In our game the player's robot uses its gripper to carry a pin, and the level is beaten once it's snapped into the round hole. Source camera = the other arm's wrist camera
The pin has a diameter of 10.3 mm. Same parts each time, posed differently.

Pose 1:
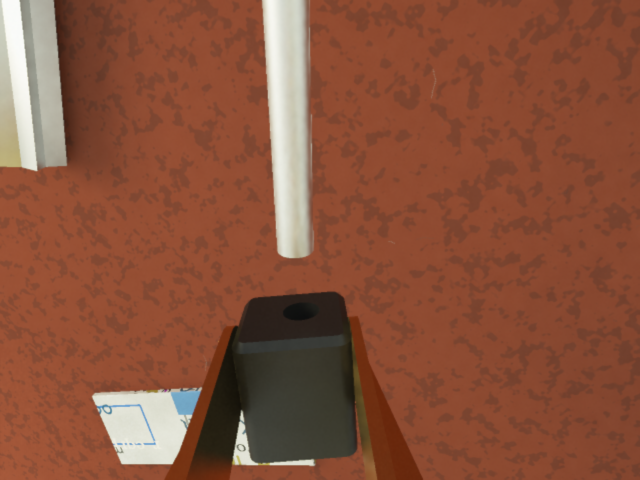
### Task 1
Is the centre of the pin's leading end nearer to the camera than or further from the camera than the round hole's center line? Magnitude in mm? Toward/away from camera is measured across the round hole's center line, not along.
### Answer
further, 1.6 mm
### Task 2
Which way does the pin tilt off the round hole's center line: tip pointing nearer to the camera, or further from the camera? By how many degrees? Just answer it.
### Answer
further, 7°
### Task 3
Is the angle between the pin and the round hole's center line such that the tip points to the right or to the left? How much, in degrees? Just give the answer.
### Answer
left, 3°
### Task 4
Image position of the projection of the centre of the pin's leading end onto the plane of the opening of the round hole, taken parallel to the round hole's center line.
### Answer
(301,308)
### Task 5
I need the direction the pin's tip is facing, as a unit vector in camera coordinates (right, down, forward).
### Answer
[0.01, 0.90, 0.43]

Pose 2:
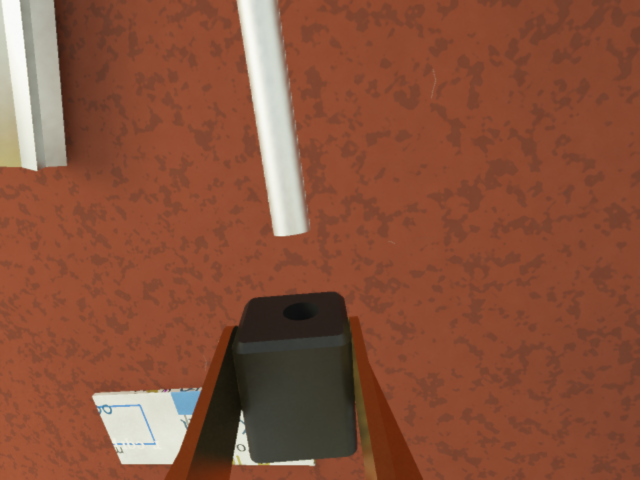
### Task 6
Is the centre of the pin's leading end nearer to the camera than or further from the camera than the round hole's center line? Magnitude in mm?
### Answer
nearer, 0.1 mm
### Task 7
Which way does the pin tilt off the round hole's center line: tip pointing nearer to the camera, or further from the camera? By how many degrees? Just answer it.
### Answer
nearer, 9°
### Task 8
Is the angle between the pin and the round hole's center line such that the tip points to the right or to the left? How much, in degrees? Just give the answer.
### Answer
right, 3°
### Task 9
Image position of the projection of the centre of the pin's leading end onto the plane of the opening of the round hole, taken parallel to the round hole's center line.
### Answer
(300,311)
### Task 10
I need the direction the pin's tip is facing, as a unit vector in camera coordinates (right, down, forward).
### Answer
[0.14, 0.98, 0.17]

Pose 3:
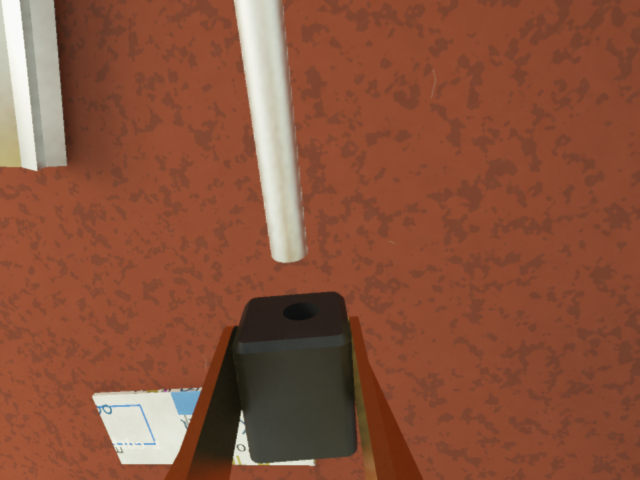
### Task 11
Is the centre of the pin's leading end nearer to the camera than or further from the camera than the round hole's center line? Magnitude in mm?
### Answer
further, 0.9 mm
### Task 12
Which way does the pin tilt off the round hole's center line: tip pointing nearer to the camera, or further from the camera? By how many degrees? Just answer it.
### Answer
further, 9°
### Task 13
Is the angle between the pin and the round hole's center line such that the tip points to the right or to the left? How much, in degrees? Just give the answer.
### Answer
right, 1°
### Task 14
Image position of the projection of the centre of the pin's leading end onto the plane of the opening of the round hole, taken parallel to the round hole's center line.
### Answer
(295,310)
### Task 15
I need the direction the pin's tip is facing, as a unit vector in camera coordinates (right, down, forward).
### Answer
[0.07, 0.89, 0.46]

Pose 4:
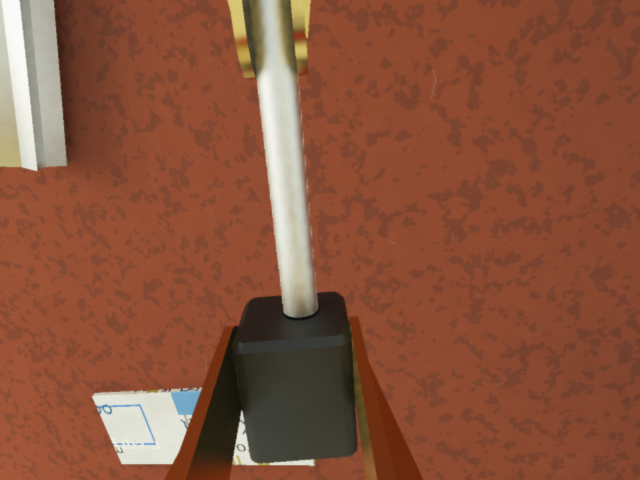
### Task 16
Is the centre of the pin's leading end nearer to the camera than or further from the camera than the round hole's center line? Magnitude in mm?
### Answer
0.0 mm
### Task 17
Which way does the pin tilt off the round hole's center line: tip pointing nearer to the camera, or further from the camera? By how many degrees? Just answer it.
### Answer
0°
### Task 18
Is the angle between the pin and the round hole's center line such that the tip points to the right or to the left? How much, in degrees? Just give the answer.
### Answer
0°
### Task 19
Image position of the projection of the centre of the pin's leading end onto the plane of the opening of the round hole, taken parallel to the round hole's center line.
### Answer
(301,311)
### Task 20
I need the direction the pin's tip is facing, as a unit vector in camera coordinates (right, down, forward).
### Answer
[0.07, 0.95, 0.32]

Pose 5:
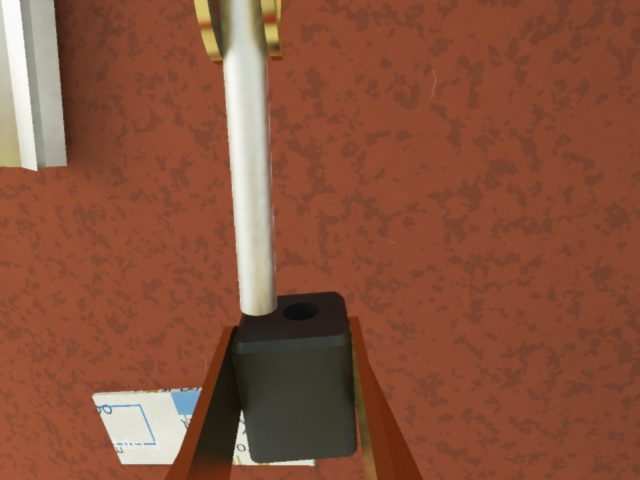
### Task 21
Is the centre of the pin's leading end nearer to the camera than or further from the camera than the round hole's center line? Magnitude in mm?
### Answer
nearer, 2.7 mm
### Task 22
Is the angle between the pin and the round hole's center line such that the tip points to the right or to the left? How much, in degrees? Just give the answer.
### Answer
left, 4°
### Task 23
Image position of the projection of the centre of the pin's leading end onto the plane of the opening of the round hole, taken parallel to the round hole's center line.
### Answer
(261,321)
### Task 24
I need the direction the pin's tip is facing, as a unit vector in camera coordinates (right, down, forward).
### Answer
[0.00, 0.95, 0.31]

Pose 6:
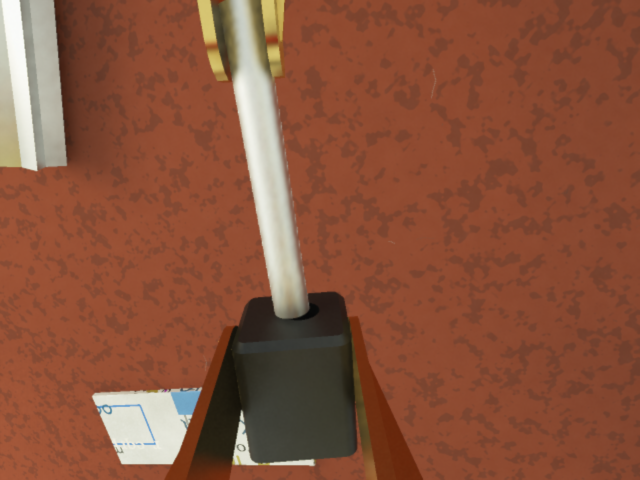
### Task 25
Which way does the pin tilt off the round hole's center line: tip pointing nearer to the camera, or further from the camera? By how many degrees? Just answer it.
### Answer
0°
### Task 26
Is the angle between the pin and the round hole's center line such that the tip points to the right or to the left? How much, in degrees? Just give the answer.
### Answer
right, 3°
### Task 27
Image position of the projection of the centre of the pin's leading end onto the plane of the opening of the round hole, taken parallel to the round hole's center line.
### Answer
(292,311)
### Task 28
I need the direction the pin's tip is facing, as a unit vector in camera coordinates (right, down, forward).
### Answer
[0.13, 0.94, 0.32]

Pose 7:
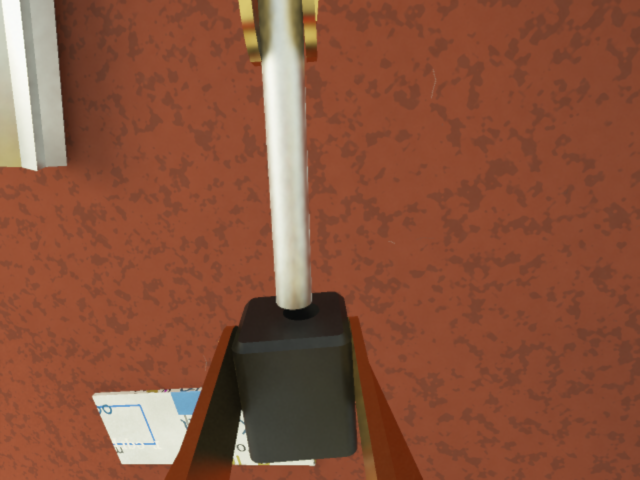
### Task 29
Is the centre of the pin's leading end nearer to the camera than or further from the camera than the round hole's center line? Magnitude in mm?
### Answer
nearer, 0.8 mm
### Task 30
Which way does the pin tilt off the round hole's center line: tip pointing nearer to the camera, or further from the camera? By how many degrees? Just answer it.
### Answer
0°
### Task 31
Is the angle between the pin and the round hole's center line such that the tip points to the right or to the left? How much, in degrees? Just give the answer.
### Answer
left, 3°
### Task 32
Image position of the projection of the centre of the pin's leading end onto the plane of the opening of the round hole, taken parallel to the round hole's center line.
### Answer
(295,312)
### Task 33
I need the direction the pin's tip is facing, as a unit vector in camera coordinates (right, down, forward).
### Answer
[0.02, 0.95, 0.32]
